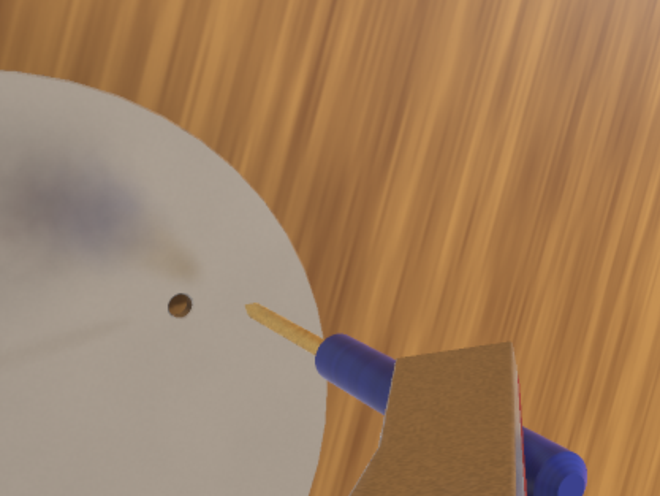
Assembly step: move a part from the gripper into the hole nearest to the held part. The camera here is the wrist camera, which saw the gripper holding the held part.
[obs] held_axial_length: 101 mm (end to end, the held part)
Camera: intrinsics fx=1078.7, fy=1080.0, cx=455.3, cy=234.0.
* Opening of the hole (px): [180, 306]
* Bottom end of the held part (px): [245, 305]
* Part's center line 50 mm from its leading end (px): [366, 373]
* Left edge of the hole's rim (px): [169, 308]
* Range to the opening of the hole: 22.1 cm
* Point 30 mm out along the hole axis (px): [241, 348]
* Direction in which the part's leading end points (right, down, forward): [-0.53, -0.16, 0.83]
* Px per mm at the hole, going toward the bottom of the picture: 4.8
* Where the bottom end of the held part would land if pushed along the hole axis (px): [220, 290]
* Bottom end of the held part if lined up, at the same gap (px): [204, 322]
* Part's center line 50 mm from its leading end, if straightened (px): [376, 384]
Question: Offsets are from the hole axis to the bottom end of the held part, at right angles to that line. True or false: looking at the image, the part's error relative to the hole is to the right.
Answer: True
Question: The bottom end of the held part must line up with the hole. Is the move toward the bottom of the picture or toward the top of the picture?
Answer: Down
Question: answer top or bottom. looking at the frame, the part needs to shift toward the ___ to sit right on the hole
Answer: bottom
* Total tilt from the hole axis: 3°
